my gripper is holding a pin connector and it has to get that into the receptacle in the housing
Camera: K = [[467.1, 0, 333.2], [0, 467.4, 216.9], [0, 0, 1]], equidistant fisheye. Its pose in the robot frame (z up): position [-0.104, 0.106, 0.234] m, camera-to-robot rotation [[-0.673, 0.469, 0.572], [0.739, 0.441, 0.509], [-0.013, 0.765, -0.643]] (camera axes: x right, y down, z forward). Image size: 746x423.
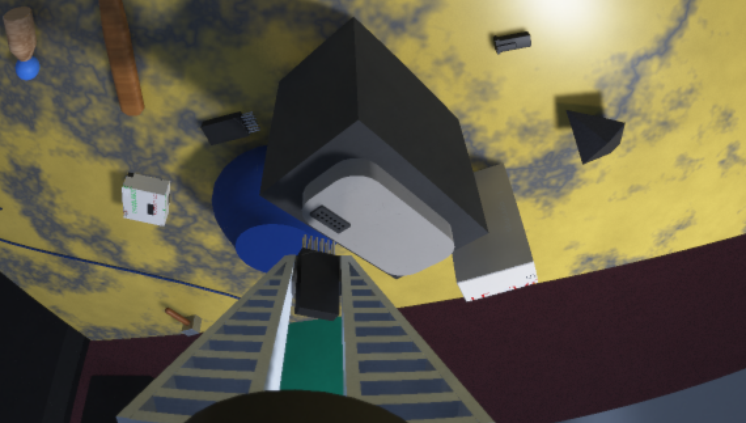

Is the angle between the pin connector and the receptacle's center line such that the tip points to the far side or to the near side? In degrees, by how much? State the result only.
1.9 degrees to the near side

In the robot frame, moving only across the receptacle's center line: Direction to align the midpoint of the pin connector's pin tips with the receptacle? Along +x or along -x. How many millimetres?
4.9 mm -x

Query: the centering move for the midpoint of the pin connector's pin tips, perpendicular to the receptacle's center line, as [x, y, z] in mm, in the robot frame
[-4.9, 2.2, 0.0]

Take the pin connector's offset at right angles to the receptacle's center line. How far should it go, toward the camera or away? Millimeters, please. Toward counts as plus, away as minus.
+2.3 mm

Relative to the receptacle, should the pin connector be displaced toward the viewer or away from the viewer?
Toward the viewer

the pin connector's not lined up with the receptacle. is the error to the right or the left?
to the left

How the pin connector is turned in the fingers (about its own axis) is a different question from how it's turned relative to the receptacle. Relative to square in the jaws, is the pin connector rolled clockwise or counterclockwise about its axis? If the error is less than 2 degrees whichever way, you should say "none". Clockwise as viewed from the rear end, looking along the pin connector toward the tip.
clockwise

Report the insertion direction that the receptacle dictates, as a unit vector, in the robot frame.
[0.00, 0.00, -1.00]

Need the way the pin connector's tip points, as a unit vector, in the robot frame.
[-0.02, -0.03, -1.00]

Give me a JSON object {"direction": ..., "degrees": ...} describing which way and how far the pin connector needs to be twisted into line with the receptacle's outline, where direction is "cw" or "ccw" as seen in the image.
{"direction": "cw", "degrees": 22.4}

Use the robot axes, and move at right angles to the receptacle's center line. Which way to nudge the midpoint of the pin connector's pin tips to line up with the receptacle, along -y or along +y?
+y

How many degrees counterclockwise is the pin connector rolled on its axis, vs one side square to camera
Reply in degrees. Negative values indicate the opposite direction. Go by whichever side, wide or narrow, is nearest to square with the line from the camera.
-20.3
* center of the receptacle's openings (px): (330, 220)
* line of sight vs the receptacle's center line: 50.4 degrees
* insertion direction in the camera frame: [0.01, -0.77, 0.64]
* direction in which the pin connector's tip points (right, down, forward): [0.00, -0.79, 0.62]
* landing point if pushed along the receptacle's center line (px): (319, 223)
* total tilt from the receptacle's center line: 2.1 degrees
